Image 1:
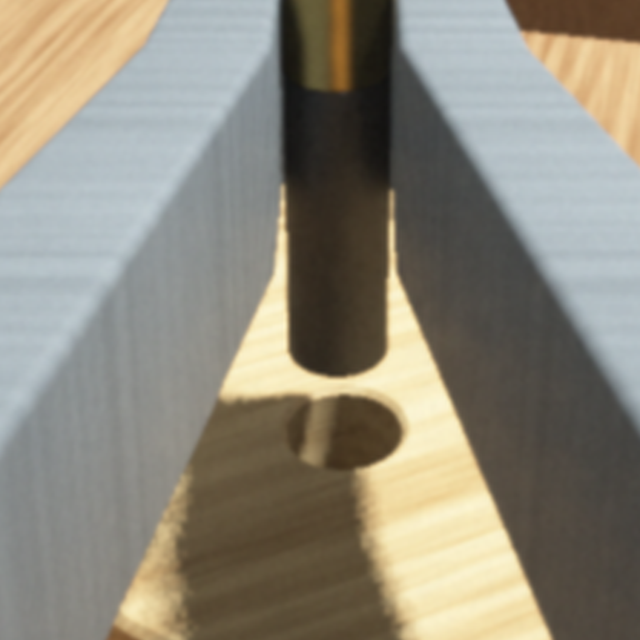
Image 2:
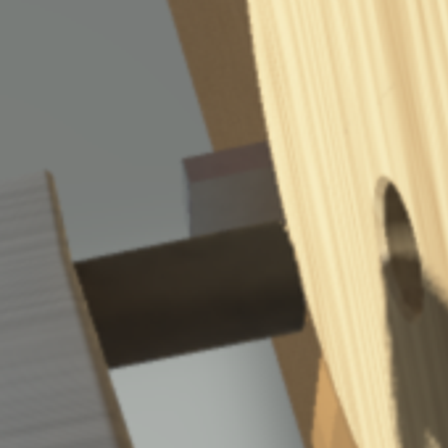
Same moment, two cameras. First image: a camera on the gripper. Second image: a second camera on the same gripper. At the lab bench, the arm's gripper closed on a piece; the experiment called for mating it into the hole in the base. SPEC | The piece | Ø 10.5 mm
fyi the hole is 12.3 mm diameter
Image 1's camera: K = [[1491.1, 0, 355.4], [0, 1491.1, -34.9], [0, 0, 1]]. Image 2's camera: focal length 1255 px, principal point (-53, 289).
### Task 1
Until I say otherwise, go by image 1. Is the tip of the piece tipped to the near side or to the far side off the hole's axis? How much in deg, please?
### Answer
0°
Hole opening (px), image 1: (344, 425)
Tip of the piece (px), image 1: (337, 349)
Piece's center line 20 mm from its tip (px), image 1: (337, 180)
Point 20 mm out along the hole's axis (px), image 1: (344, 264)
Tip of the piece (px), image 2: (292, 274)
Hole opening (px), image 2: (397, 249)
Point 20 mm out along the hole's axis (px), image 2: (175, 294)
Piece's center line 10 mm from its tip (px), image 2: (183, 297)
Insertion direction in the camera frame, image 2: [0.97, -0.20, -0.10]
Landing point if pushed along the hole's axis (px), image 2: (395, 253)
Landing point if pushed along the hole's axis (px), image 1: (338, 422)
